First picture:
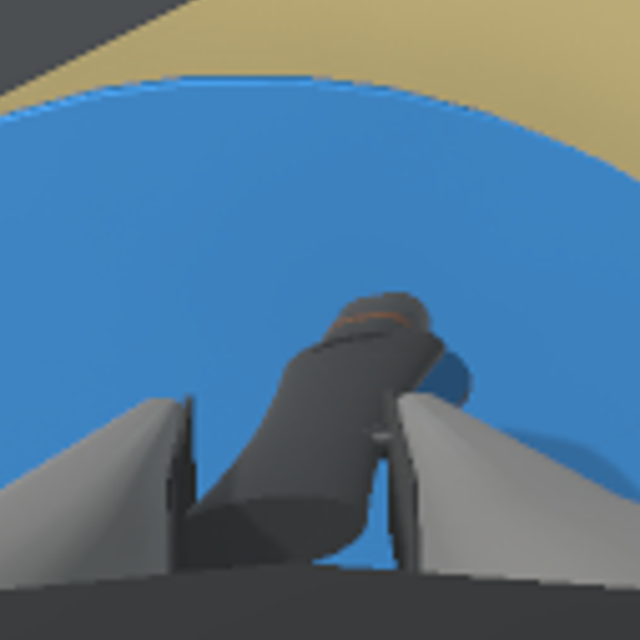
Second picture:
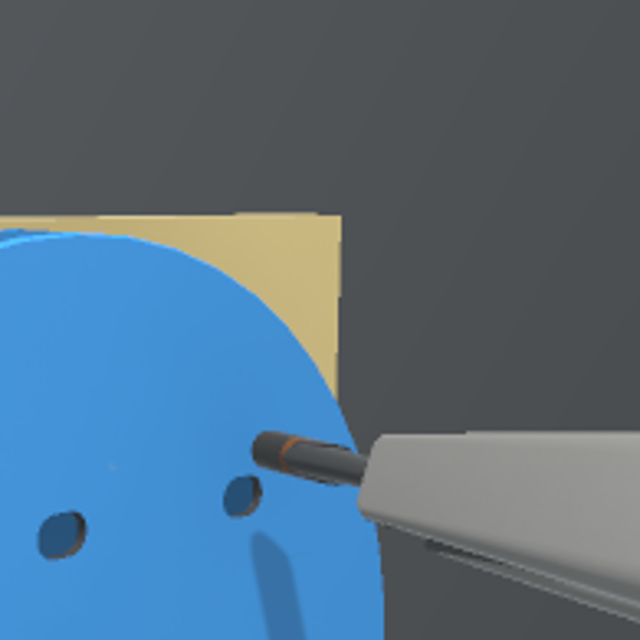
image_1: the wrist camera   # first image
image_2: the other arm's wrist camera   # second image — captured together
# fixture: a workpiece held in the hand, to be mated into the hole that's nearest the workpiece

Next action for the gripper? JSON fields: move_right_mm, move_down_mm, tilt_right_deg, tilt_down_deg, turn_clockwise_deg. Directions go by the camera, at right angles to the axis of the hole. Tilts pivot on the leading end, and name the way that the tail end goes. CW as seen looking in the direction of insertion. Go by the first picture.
{"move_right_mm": 4.4, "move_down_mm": 7.4, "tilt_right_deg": 13, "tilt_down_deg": -6, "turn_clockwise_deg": -12}
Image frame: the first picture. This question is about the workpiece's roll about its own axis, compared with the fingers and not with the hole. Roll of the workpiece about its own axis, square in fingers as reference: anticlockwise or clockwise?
anticlockwise
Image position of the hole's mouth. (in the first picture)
[423, 388]
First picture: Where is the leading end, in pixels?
[383, 325]
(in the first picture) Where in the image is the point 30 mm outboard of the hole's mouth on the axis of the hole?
[456, 460]
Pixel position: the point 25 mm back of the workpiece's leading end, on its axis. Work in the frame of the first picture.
[339, 402]
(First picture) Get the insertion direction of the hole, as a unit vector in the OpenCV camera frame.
[0.10, -0.07, 0.99]
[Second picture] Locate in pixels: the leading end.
[273, 450]
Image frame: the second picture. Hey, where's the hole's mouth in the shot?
[242, 496]
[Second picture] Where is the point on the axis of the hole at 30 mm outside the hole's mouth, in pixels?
[394, 525]
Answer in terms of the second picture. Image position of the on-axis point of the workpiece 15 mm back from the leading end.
[332, 464]
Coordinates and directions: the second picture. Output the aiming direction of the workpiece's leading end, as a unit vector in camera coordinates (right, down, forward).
[-0.59, -0.14, 0.80]
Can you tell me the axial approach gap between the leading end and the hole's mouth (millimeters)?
6.6
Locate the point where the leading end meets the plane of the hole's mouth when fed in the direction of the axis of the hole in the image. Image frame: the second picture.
[241, 444]
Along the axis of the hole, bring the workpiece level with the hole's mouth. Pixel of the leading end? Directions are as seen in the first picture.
[378, 313]
